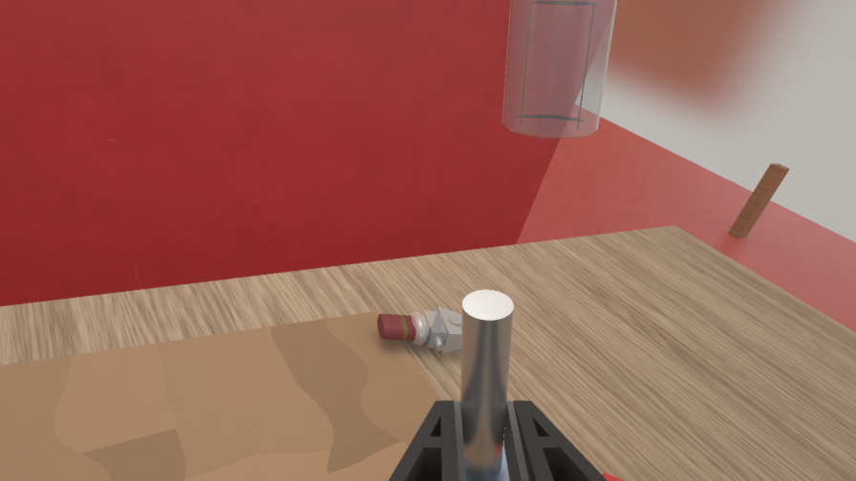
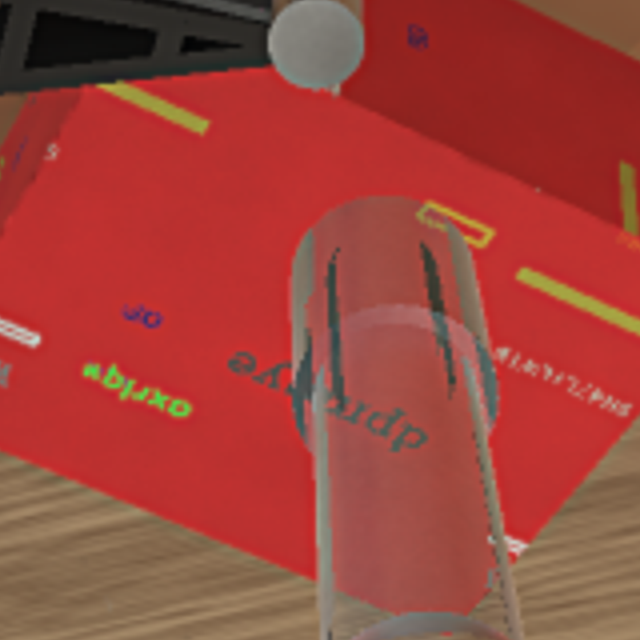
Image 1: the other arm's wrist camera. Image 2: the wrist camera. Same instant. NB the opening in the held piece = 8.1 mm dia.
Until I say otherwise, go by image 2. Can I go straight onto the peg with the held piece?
Not yet. Shift the held piece 4.5 mm left and 10.3 mm closer to the camera. Then push it straight on.
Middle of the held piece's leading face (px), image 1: x=549, y=125
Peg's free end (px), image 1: x=487, y=304
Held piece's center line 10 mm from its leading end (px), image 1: x=557, y=51
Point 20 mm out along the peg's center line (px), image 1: x=493, y=183
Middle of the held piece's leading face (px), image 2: x=382, y=278
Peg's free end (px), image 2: x=316, y=43
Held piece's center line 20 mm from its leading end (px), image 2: x=396, y=407
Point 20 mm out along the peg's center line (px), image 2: x=315, y=121
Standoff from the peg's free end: 25.5 mm
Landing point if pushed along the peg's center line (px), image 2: x=375, y=160
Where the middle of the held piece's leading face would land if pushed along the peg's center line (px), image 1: x=534, y=276
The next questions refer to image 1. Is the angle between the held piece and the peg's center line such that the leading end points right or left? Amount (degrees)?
1 degree left
